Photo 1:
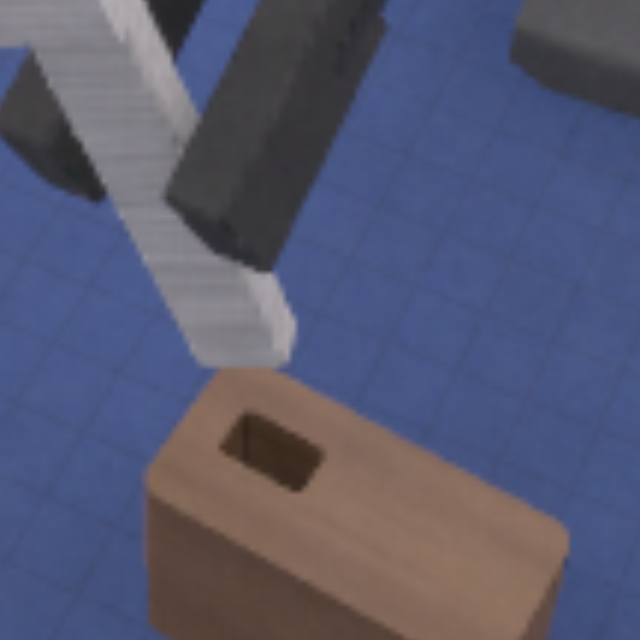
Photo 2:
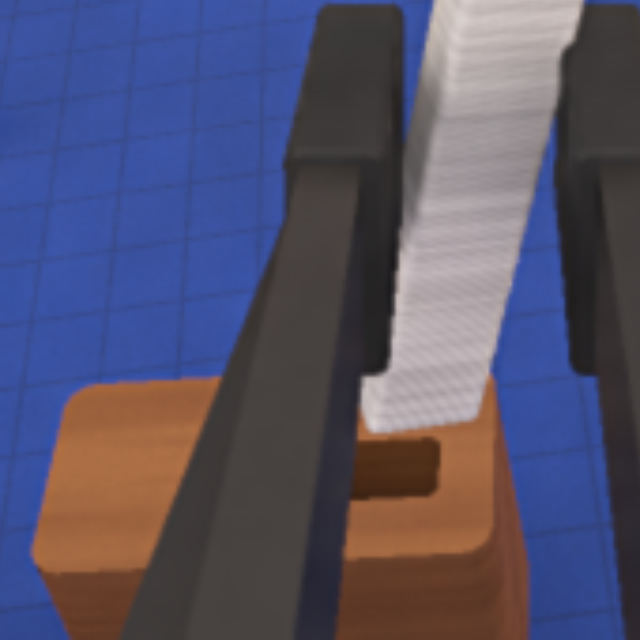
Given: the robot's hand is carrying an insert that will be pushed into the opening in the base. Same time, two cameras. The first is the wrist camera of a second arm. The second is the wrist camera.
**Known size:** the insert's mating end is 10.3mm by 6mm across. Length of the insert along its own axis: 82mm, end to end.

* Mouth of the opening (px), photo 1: (272, 450)
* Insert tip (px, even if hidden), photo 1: (248, 345)
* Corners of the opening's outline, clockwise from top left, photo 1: (246, 406), (328, 451), (299, 495), (216, 449)
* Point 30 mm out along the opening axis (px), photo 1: (282, 294)
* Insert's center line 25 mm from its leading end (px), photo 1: (176, 202)
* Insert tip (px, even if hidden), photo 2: (415, 405)
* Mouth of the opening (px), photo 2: (384, 468)
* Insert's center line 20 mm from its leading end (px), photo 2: (453, 239)
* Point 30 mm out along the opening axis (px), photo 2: (331, 263)
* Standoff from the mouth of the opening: 13.2 mm
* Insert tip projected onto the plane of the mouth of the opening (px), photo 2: (435, 490)
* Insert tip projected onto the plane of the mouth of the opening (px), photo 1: (245, 411)
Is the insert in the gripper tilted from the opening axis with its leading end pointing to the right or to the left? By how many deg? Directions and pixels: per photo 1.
Right, 18°
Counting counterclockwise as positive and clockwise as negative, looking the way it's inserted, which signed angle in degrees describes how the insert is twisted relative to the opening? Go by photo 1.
19°
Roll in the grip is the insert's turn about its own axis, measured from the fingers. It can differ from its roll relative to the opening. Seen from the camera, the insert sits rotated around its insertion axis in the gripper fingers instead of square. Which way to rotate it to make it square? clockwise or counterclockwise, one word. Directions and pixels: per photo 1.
clockwise
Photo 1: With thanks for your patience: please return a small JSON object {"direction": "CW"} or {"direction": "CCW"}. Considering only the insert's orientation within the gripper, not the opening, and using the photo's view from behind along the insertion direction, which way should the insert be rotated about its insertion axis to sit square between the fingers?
{"direction": "CW"}
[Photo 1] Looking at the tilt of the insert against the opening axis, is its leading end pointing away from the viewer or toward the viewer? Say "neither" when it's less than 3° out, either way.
neither
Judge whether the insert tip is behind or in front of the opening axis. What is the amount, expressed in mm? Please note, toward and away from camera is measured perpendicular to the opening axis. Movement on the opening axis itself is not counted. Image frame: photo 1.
Behind, 4.6 mm
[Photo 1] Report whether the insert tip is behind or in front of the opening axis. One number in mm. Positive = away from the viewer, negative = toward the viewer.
4.6
